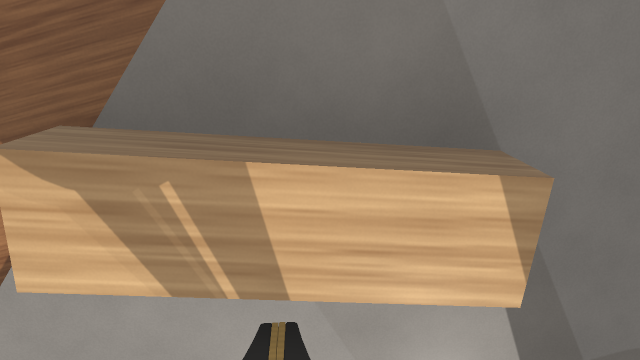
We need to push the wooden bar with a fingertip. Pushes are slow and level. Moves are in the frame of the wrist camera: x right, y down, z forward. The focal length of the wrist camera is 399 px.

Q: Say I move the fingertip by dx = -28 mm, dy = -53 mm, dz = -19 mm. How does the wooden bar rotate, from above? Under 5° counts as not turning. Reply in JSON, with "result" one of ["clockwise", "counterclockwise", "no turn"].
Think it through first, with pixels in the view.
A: The push goes from (279, 326) to (185, 180).
In the view, it goes mostly up.
The center of mass is at (283, 214). Projected to the push's height, it's at (284, 209).
The push's line passes left of the center of mass.
Pushing up, left of the center of mass, turns it clockwise.
Answer: {"result": "clockwise"}
